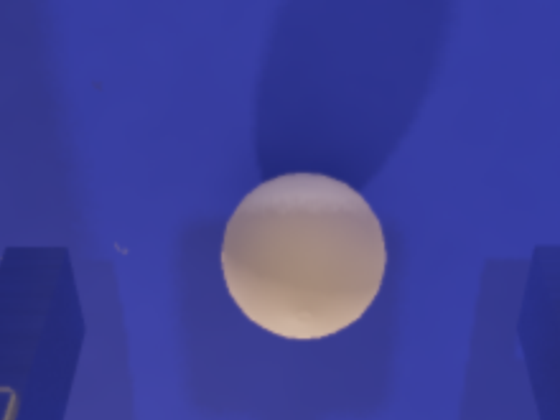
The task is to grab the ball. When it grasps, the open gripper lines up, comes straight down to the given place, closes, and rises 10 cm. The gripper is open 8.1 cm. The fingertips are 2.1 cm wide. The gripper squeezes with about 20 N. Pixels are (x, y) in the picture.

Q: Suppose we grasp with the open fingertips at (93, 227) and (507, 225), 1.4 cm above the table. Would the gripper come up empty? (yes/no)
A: no
